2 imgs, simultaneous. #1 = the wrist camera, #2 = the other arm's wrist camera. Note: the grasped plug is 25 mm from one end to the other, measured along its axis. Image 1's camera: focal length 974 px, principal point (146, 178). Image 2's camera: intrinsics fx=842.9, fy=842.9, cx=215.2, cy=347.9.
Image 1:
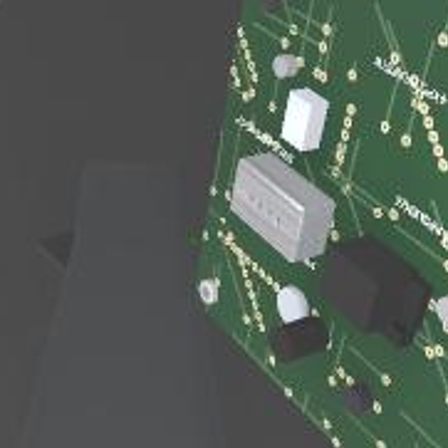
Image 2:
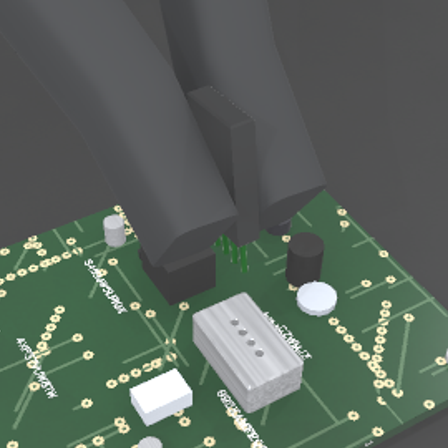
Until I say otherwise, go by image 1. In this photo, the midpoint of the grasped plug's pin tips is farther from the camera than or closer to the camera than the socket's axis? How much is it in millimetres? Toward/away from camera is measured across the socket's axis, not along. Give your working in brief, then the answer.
Image 1: leading end at (185, 226), socket at (263, 209)
Image 2: leading end at (230, 257), socket at (246, 337)
Let g be the gap along the axis, d the offset away from image 1's camera, and s the offset downward in image 1
s ≈ -0.3 mm
In image 1 it looks 12.6 mm out along the axis: 0.81 g + 0.58 d = 12.6
In image 2 it looks -2.9 mm across the axis (right is positive): 0.96 d + 0.29 s = -2.9
Solving: g = 17.7 mm, d = -2.9 mm
Answer: 2.9 mm closer
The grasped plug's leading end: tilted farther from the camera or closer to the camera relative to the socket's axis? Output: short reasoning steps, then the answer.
Leading end at (185, 226)
20 mm back along its center line: (82, 262)
If it were straight, that would be at (73, 254)
The difference has a component of 5.8 px closer to the camera
At about 2.81 px/mm, that's 5.8 / 2.81 = 2.1 mm
Its rear end leans asin(2.1 / 20) = 6° that way, so its leading end points farther from the camera
Answer: farther
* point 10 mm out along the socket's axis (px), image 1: (215, 221)
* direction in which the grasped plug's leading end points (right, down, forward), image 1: [0.78, -0.23, 0.58]
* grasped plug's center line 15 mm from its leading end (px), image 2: (224, 170)
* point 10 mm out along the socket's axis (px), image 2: (248, 295)
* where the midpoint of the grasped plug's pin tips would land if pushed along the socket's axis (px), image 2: (229, 333)
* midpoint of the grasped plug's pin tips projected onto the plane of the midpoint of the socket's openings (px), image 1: (273, 205)
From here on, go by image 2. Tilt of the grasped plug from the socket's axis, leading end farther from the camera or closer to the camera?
closer
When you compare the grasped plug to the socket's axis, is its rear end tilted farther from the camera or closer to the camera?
farther
